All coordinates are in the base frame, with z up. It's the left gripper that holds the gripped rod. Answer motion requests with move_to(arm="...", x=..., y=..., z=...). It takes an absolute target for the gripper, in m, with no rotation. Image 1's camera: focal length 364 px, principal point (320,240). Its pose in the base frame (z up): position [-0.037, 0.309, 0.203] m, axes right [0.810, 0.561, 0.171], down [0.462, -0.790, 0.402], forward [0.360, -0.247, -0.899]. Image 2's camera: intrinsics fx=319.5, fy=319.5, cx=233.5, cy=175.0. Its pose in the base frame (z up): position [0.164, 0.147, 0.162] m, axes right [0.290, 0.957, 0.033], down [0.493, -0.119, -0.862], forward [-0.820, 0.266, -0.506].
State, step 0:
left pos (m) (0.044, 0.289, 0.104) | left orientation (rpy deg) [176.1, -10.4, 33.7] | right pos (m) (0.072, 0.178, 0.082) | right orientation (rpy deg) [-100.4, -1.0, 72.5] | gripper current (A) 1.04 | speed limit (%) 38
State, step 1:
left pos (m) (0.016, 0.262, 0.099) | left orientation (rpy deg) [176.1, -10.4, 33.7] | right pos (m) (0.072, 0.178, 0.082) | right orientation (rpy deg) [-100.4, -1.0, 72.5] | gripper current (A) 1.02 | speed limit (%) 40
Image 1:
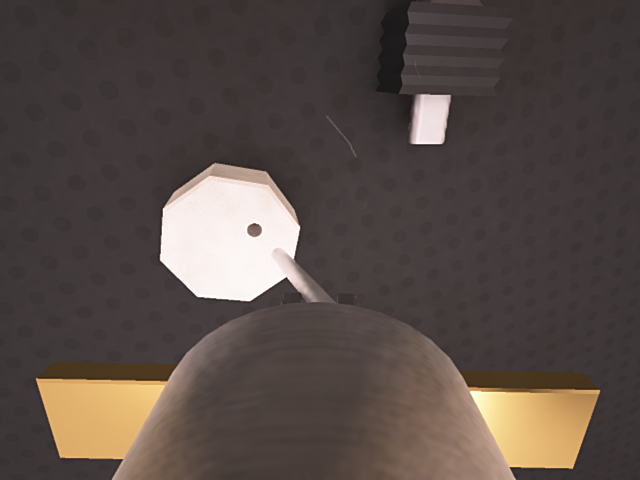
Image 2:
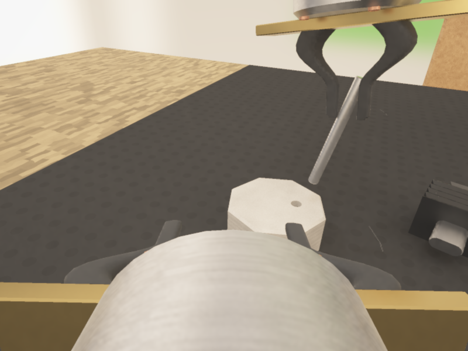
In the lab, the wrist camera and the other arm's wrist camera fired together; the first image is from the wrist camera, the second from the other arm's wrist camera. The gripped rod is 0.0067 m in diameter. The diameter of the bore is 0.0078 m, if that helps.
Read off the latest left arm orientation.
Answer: [176.1, -10.4, 33.7]

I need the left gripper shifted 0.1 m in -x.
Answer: move_to(arm="left", x=-0.084, y=0.262, z=0.099)

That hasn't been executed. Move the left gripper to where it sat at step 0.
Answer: move_to(arm="left", x=0.044, y=0.289, z=0.104)
